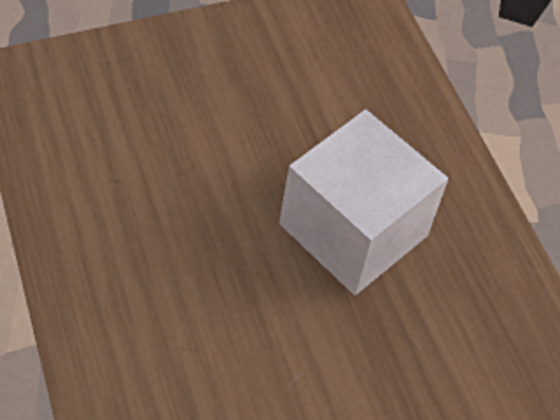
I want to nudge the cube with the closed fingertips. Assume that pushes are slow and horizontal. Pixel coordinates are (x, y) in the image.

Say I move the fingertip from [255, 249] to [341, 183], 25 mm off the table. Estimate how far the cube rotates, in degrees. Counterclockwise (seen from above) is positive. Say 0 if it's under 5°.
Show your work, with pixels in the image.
In the image, it goes mostly right.
The center of mass is at [360, 201].
The push's line passes above the center of mass.
Pushing right, above the center of mass, turns it clockwise.
Answer: -41
